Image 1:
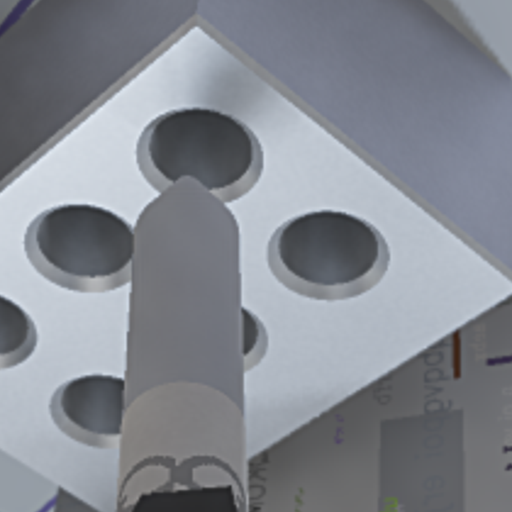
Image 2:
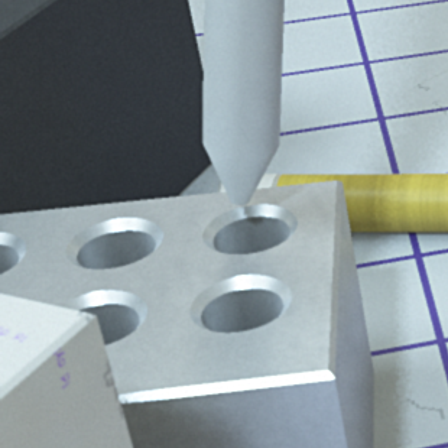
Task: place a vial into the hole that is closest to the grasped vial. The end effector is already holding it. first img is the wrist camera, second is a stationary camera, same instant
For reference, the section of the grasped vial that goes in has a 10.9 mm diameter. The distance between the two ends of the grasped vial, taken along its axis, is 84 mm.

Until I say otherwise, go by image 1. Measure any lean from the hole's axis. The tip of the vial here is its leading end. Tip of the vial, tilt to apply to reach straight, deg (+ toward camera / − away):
10°

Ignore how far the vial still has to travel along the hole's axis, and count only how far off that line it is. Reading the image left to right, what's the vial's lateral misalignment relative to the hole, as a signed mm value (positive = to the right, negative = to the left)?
-1 mm

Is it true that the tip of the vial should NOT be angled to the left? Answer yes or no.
yes

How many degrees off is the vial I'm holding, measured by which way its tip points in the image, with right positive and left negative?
-4°
